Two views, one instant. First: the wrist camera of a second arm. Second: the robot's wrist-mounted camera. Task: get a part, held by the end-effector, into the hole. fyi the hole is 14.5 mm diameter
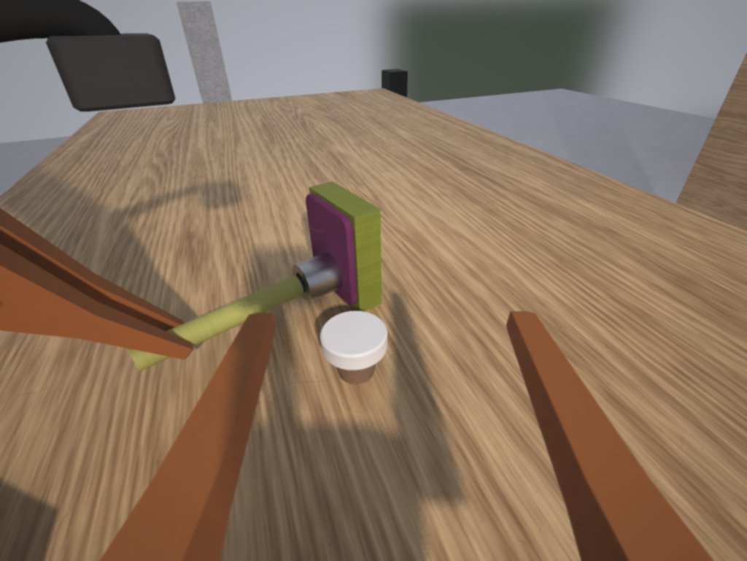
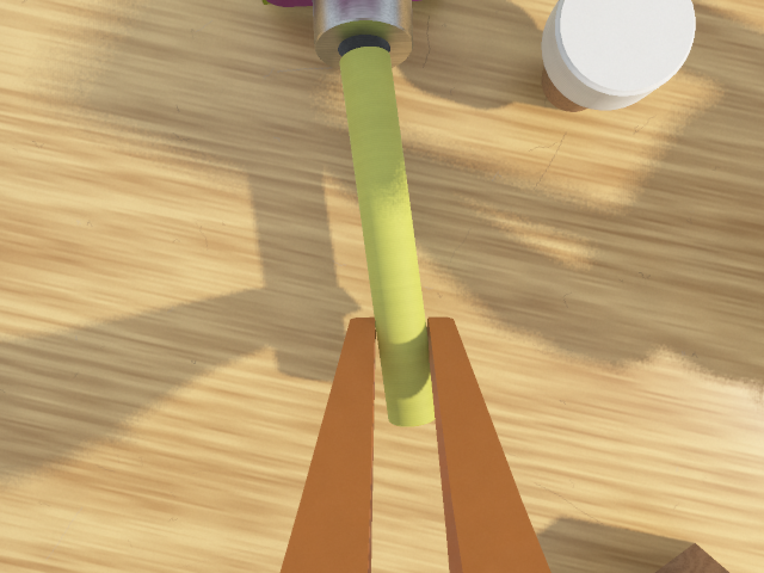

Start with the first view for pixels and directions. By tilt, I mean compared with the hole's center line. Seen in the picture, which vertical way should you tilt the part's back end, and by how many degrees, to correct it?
Up, 4°
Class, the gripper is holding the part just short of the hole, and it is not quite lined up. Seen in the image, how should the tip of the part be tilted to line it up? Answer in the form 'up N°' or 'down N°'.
down 4°
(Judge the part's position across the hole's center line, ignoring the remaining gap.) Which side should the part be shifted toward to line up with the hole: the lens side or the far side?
the lens side
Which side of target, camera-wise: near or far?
Far.
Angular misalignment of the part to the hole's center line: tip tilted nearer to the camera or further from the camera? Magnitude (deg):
4 degrees further
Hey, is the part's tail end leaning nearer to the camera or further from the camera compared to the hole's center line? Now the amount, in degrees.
4 degrees nearer
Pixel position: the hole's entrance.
(300, 282)
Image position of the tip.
(297, 285)
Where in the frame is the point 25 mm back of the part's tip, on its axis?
(263, 300)
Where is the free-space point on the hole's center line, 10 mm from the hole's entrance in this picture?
(287, 287)
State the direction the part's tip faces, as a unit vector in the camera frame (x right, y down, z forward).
[0.77, -0.39, 0.51]
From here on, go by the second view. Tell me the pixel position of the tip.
(365, 60)
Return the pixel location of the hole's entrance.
(364, 49)
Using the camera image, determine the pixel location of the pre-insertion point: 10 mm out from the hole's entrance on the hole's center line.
(365, 86)
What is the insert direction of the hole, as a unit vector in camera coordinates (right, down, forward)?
[-0.04, -1.00, -0.02]
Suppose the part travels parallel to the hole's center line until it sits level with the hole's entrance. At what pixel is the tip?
(364, 52)
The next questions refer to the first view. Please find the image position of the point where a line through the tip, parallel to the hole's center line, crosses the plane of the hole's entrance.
(301, 284)
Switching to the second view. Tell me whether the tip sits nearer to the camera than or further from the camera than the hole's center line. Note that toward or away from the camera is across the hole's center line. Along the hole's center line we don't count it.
further
